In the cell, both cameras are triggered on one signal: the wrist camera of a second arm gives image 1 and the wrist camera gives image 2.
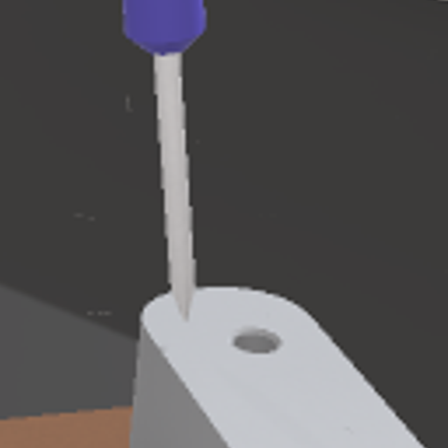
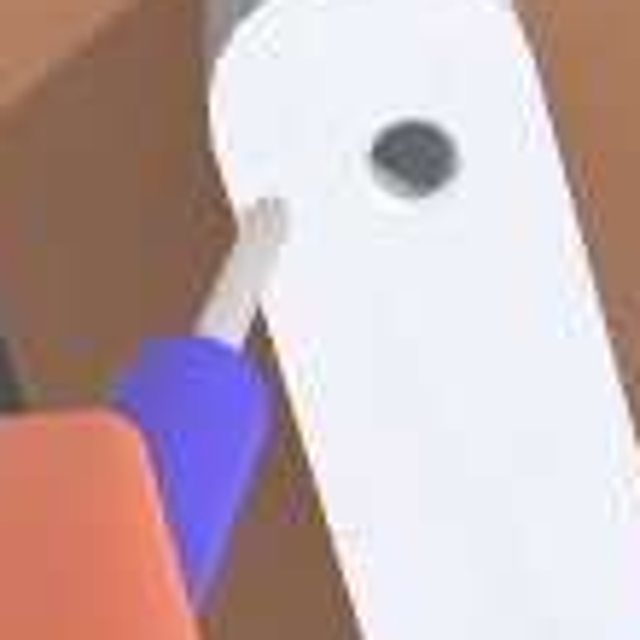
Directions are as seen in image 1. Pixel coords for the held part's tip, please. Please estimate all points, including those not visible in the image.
(185, 320)

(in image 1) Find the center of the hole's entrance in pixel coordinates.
(254, 340)

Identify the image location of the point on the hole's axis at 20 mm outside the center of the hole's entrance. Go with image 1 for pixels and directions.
(278, 164)

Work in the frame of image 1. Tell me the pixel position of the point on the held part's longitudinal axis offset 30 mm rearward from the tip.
(165, 45)

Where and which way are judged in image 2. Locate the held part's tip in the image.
(279, 196)

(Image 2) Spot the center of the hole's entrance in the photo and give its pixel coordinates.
(410, 164)

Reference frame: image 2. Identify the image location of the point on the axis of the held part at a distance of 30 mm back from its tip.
(194, 393)

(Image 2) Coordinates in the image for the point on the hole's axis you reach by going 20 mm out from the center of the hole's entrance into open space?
(435, 285)

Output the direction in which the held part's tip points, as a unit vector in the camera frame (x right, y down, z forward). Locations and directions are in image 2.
[0.29, -0.33, 0.90]

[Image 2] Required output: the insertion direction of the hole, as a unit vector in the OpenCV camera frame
[0.13, -0.34, 0.93]

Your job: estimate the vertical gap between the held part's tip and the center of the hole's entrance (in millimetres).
2.4 mm

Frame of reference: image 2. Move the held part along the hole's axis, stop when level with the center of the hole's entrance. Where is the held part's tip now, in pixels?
(278, 183)

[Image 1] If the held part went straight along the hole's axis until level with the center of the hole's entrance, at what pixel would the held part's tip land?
(183, 341)

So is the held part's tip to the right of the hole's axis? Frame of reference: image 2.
no

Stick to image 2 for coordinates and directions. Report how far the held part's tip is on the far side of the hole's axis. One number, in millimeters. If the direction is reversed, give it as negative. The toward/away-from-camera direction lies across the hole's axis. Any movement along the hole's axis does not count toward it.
0.0

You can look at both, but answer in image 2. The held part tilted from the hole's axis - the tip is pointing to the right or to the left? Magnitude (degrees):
right, 9°

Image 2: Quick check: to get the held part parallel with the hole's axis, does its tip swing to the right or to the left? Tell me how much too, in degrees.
left, 9°
